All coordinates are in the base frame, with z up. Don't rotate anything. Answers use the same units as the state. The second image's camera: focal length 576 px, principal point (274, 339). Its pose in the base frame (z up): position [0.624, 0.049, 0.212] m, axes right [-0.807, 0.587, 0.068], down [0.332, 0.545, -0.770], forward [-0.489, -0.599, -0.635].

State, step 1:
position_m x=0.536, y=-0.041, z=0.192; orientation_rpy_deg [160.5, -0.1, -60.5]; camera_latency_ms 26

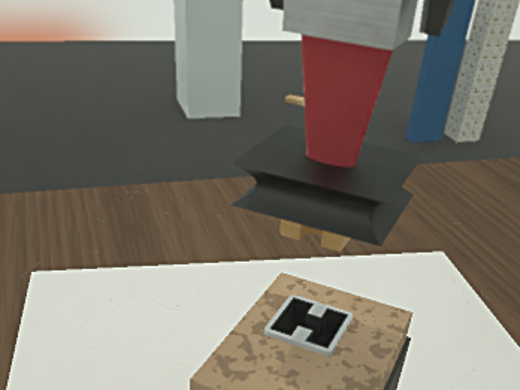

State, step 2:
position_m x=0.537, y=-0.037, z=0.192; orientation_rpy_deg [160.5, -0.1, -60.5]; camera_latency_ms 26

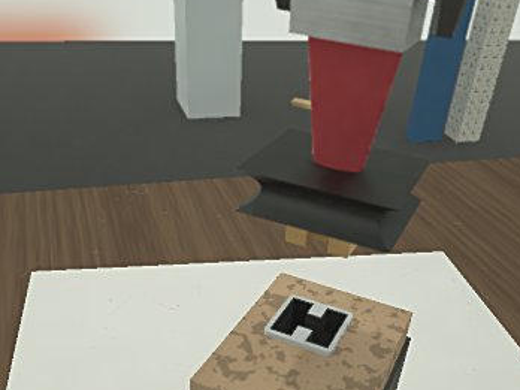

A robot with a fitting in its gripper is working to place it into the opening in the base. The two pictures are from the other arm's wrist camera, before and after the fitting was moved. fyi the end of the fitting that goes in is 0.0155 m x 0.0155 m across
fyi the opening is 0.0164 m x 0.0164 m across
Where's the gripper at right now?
x=0.537, y=-0.037, z=0.192

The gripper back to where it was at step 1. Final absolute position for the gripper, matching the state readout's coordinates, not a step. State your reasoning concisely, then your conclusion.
Now at x=0.537, y=-0.037, z=0.192
Move by x=-0.001, y=-0.004, z=0.000
x: 0.537 - 0.001 = 0.536
y: -0.037 - 0.004 = -0.041
z: 0.192 + 0.000 = 0.192
Answer: x=0.536, y=-0.041, z=0.192

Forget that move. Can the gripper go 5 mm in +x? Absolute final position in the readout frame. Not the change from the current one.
x=0.542, y=-0.037, z=0.192
